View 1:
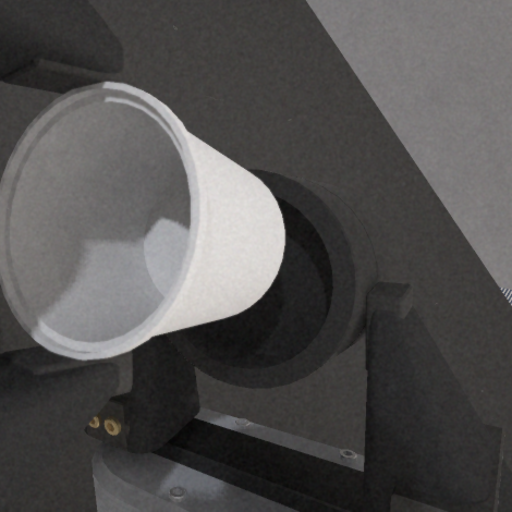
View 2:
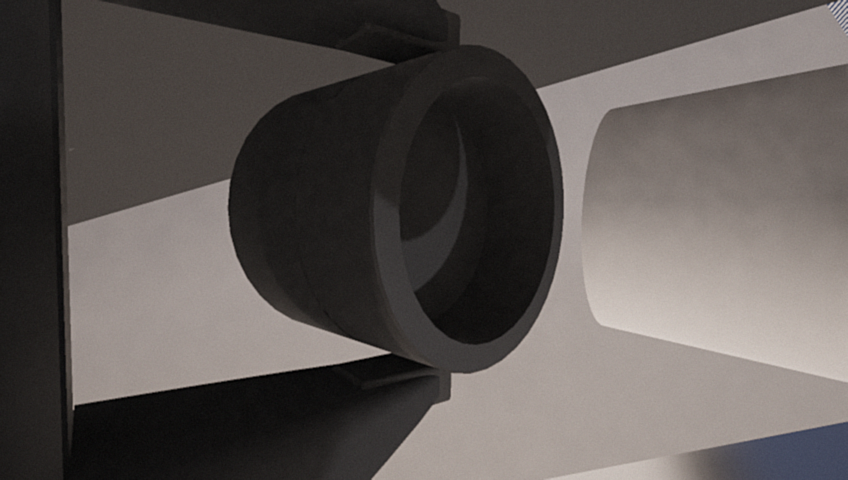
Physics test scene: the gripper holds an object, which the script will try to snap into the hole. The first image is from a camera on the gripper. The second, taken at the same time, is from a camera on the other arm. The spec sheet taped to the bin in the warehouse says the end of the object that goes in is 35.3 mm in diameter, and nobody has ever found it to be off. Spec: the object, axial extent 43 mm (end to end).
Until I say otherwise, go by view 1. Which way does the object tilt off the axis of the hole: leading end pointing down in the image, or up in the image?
Down

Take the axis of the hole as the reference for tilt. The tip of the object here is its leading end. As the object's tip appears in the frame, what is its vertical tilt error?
Tip tilted down
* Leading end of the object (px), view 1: (206, 241)

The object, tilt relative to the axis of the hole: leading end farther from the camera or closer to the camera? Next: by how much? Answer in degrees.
Farther, 1°
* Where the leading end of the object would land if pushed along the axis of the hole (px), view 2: (523, 216)
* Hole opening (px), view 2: (493, 213)
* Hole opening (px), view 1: (236, 279)
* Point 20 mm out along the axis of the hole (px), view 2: (609, 215)
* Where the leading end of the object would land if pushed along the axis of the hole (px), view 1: (239, 239)

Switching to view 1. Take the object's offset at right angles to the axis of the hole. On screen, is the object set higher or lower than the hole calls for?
higher

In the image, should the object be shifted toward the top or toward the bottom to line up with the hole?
Toward the bottom
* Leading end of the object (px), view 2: (615, 218)

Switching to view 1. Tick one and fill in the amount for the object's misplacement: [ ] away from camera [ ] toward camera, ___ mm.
Toward camera, 2 mm

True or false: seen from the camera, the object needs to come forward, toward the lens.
False
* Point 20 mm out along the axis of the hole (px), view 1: (197, 286)
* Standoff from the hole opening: 17 mm
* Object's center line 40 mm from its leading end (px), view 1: (88, 221)
